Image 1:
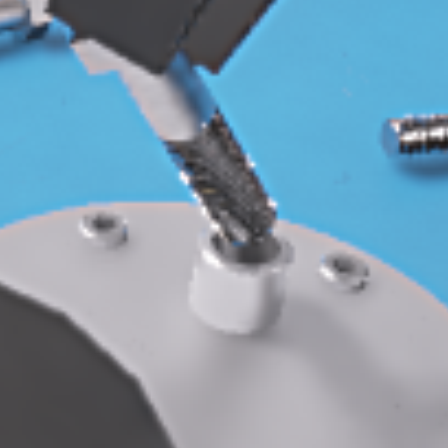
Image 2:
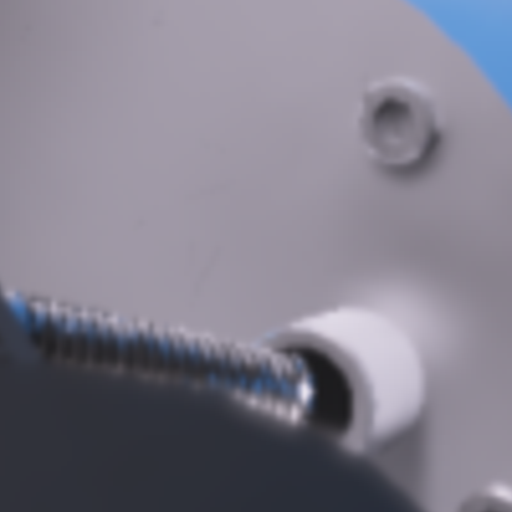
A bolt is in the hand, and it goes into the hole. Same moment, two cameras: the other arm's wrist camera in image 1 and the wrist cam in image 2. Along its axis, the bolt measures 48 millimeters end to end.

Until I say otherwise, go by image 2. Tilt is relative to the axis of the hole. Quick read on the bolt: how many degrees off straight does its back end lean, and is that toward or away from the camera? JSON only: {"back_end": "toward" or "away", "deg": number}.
{"back_end": "away", "deg": 24}
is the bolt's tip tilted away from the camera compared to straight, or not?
no
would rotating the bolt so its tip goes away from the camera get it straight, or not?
yes
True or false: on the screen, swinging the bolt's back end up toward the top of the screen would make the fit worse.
True
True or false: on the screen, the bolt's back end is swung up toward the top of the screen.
True
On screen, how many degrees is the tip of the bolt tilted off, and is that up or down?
26°, down
